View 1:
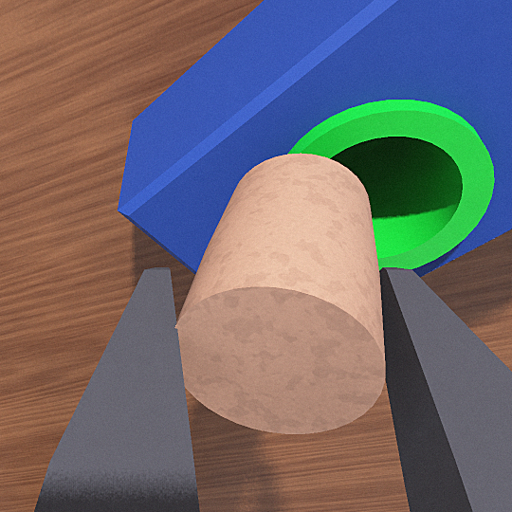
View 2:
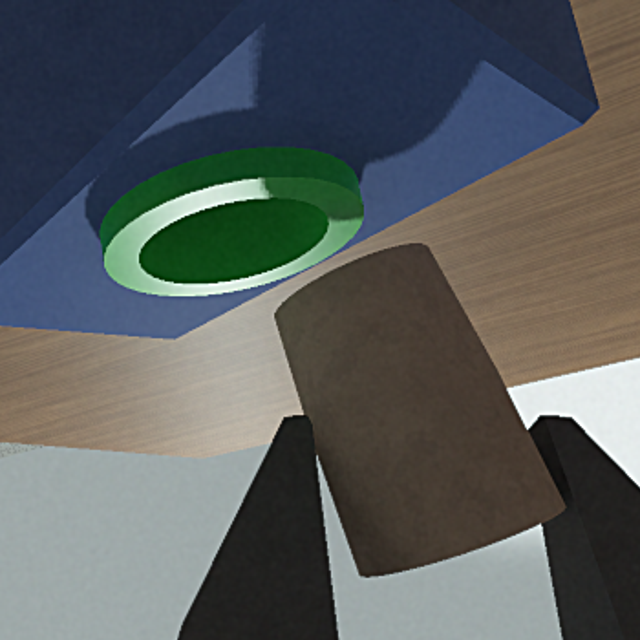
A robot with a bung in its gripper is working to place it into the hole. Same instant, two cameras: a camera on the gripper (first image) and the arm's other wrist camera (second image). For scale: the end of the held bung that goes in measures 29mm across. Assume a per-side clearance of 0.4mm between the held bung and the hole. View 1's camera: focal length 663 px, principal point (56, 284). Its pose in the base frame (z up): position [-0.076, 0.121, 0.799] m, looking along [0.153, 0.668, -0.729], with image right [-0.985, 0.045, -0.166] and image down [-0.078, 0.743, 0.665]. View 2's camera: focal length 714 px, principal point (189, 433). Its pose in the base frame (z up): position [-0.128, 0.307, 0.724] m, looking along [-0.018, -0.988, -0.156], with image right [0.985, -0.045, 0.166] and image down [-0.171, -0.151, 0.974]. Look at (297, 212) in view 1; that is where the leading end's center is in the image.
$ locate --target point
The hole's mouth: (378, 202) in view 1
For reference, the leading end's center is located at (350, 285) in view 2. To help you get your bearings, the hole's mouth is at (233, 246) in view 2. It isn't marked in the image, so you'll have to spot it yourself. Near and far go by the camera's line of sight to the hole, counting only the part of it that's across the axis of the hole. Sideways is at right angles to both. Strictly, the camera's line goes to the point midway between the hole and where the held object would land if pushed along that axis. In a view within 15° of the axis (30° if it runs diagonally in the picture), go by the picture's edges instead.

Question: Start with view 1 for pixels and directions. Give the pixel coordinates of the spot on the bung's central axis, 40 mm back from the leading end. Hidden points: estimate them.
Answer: (272, 356)

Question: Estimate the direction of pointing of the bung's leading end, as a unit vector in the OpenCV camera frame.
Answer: [0.35, -0.63, 0.70]

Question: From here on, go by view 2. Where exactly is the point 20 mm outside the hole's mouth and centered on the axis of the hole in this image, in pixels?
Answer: (256, 369)

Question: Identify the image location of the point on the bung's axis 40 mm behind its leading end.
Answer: (452, 527)

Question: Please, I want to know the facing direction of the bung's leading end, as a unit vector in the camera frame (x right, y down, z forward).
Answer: [-0.35, -0.93, 0.14]

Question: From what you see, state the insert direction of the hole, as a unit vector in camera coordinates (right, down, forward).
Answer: [-0.17, -0.97, 0.16]

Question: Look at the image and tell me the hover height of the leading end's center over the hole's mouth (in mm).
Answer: 9 mm

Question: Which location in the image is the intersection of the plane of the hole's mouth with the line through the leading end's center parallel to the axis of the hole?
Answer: (339, 234)

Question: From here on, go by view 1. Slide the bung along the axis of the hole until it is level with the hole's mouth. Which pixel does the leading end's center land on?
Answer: (293, 186)

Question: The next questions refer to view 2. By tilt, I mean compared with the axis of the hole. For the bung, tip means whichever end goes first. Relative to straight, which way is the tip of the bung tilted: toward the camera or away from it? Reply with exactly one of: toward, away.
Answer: toward

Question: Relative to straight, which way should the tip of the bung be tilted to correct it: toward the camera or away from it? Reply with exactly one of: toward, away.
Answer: away

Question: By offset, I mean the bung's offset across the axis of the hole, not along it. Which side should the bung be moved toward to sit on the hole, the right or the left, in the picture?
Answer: left

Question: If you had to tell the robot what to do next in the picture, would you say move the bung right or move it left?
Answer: I'd say move it left.

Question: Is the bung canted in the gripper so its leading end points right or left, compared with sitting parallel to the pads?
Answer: Left

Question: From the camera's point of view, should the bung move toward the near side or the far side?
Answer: Toward the near side.

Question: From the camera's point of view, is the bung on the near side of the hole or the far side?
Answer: The far side.

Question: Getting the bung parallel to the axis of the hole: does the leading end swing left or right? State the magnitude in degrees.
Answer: Right, 10 degrees
